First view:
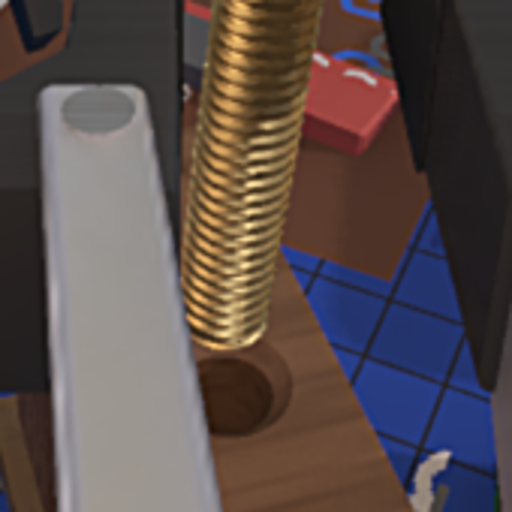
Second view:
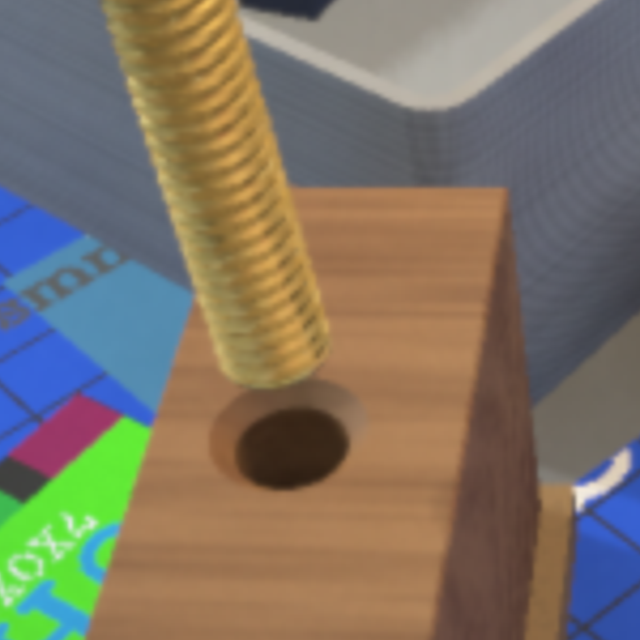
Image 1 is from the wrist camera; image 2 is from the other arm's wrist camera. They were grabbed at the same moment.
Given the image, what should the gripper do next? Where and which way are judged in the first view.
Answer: Swing the gripped screw's rear end 5° left, pivoting on its tip. Move the gripped screw 0.8 mm right. Then guide it straight in.
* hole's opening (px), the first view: x=224, y=382
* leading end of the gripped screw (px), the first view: x=219, y=316
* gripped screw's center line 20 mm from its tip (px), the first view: x=241, y=173
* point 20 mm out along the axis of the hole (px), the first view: x=230, y=246
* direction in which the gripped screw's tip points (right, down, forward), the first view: [-0.08, 0.84, 0.53]
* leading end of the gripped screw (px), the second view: x=277, y=355
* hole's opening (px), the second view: x=288, y=432
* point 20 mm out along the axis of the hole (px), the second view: x=250, y=264
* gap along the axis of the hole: 9.9 mm
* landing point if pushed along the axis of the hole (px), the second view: x=295, y=435
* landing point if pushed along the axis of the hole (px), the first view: x=217, y=381
